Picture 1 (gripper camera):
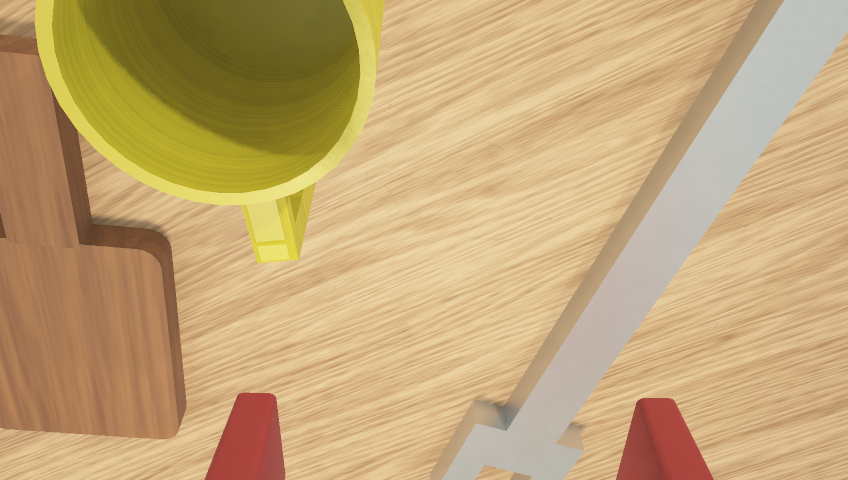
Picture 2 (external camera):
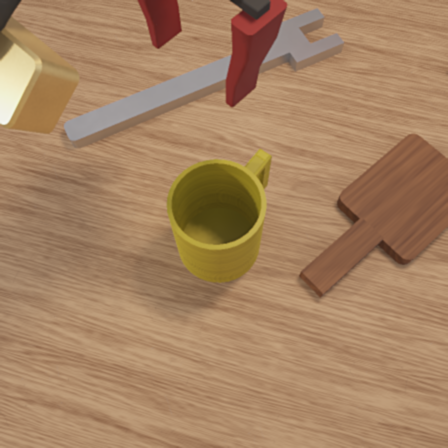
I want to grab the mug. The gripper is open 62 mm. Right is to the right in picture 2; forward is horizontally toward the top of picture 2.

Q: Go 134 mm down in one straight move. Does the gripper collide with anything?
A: Yes.
